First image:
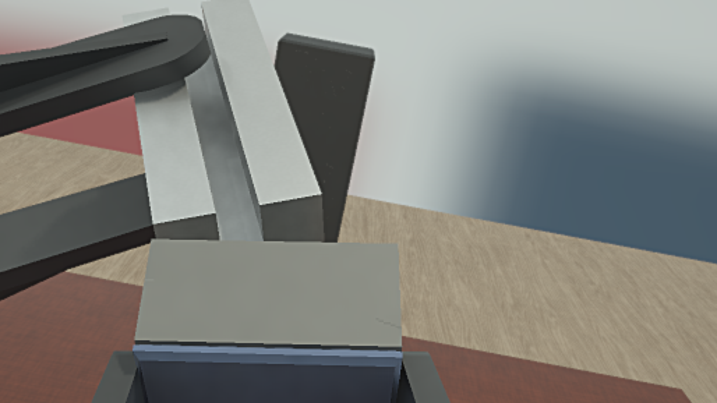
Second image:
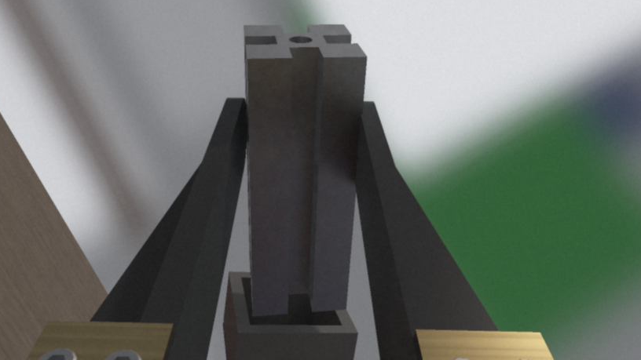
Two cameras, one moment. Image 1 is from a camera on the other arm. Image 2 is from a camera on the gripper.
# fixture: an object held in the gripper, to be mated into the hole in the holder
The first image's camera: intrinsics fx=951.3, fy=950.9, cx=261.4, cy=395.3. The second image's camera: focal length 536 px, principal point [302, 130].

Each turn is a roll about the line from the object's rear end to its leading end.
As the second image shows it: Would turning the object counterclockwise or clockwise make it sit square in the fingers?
Clockwise
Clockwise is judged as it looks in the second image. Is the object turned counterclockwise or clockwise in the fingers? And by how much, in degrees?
Counterclockwise, 8°
